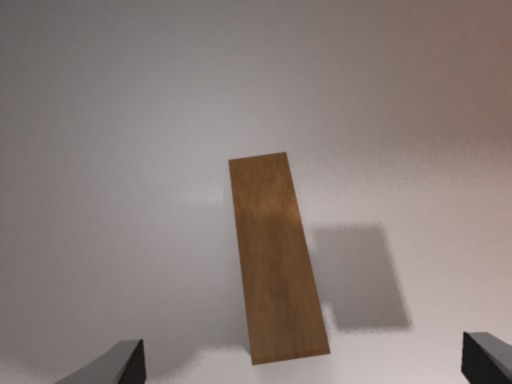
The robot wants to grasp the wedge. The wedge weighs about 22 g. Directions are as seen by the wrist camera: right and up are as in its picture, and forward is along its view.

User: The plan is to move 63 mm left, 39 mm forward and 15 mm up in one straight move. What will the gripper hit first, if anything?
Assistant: The wedge
